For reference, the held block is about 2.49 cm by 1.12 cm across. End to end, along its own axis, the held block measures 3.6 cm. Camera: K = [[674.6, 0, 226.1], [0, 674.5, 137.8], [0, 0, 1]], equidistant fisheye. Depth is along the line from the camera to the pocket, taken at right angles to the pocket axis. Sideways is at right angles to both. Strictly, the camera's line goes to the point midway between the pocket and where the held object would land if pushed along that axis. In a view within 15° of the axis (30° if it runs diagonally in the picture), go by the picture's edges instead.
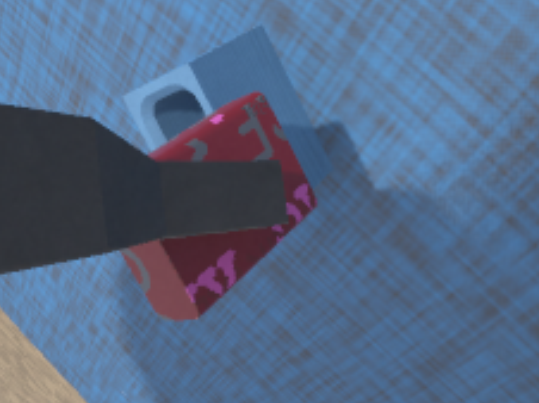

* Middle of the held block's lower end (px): (270, 155)
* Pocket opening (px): (193, 158)
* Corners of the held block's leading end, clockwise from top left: (221, 105), (262, 88), (321, 206), (278, 215)
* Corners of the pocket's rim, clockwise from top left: (141, 108), (184, 88), (248, 211), (202, 222)
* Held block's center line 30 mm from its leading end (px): (168, 235)
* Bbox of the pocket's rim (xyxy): [141, 88, 248, 222]
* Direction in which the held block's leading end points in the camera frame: [0.59, -0.42, 0.69]
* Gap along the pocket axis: 1.1 mm
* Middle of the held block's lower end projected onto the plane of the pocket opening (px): (274, 152)
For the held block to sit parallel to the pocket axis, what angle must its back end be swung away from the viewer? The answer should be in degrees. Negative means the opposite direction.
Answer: 0
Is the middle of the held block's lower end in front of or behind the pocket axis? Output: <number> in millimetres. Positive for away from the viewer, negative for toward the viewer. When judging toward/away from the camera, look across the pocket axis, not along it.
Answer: -20.2
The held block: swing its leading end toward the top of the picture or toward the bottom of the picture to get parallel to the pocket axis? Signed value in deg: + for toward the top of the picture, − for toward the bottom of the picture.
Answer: 0
